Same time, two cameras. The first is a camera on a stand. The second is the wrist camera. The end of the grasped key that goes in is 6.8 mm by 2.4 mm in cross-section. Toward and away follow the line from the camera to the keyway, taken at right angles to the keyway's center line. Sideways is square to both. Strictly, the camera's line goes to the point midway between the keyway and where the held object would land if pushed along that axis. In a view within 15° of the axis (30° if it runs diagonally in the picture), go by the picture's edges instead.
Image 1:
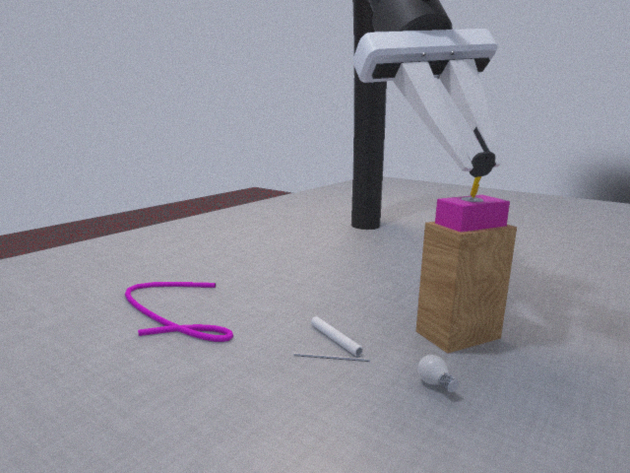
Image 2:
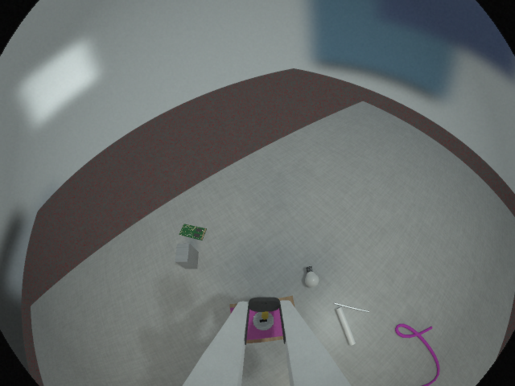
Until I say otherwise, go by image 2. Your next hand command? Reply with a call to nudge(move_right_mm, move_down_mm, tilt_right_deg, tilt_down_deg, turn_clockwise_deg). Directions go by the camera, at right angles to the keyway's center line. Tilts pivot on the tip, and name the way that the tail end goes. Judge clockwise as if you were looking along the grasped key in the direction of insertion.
nudge(-1.5, 2.4, -5, 19, -6)
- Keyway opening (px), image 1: (472, 199)
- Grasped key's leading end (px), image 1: (472, 197)
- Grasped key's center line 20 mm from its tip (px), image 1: (478, 179)
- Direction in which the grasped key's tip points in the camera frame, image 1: [-0.04, 0.81, 0.58]
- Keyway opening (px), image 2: (263, 320)
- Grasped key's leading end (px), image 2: (264, 318)
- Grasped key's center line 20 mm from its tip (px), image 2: (264, 311)
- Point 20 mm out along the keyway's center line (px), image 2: (261, 320)
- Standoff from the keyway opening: 2 mm
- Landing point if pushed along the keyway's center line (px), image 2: (264, 318)
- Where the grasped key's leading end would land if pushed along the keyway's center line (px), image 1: (472, 199)
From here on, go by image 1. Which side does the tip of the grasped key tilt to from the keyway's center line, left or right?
Left
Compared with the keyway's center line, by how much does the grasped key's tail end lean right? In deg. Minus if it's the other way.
8
